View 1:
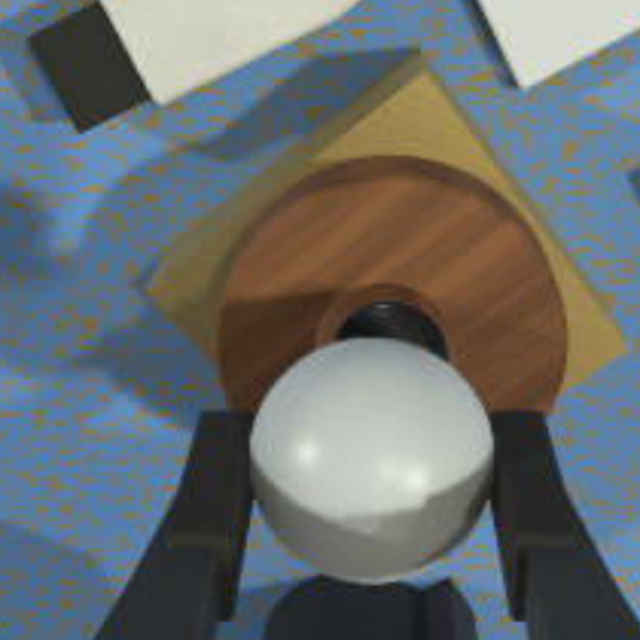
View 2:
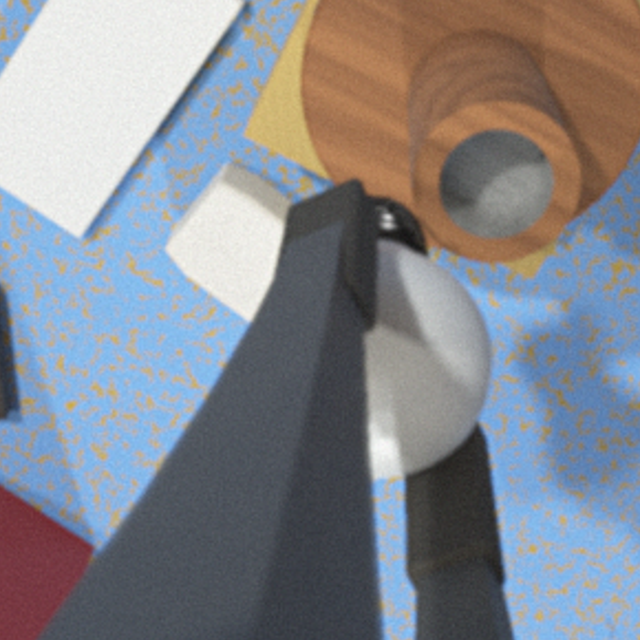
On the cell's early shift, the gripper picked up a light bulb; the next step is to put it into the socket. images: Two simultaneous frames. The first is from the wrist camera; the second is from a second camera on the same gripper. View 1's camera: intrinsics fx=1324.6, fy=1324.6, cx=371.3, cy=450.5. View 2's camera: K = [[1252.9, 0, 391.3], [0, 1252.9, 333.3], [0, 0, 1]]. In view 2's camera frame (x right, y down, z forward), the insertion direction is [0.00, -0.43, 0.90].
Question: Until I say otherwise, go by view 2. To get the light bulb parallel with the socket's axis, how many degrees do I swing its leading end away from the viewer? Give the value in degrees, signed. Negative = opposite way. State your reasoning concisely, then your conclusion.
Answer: If it were straight, the light bulb would be seen about 21° from end-on
It's seen about 25° from end-on
Its tail end leans 25 - 21 = 4° away from the viewer, so its leading end points toward the viewer
Answer: 4
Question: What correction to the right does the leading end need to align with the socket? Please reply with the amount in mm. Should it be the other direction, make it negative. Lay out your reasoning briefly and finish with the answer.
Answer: Leading end at (372, 243), socket at (495, 184)
Gap along the axis ≈ 2.9 mm
Pushed straight in, it lands at (372, 234)
Its miss has a component of 127.3 px to the left
Scale that way ≈ 7.88 px/mm
Offset = 127.3 / 7.88 = 16.2 mm
Answer: 16.2
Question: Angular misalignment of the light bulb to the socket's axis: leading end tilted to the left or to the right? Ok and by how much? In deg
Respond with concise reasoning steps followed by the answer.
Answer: Leading end at (372, 243)
30 mm back along its center line: (377, 365)
If it were straight, that would be at (368, 348)
The difference has a component of 7.6 px to the right
At about 9.52 px/mm, that's 7.6 / 9.52 = 0.8 mm
Its tail end leans asin(0.8 / 30) = 2° that way, so its leading end points to the left
Answer: 2° left
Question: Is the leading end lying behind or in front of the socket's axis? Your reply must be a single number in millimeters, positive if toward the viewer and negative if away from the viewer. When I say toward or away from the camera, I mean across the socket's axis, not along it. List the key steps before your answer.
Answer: View 2: leading end at (372, 243), socket at (495, 184)
View 1: leading end at (390, 352), socket at (386, 469)
Let g be the gap along the axis, d the offset away from view 2's camera, and s the offset to the right in view 2
s ≈ -16.1 mm
In view 2 it looks 3.4 mm out along the axis: 0.33 g + 0.93 d + 0.14 s = 3.4
In view 1 it looks -13.9 mm out along the axis: 0.44 g - 0.31 d + 0.84 s = -13.9
Solving: g = 2.7 mm, d = 5.1 mm
Answer: -5.1
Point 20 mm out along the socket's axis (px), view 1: (388, 547)
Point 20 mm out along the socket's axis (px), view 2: (509, 243)
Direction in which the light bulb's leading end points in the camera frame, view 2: [-0.03, -0.49, 0.87]
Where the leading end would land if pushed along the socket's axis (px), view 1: (390, 343)
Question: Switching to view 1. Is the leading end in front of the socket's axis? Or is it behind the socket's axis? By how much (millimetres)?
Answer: 16.9 mm in front
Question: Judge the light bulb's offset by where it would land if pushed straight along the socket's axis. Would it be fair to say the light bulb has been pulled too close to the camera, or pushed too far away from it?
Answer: pulled
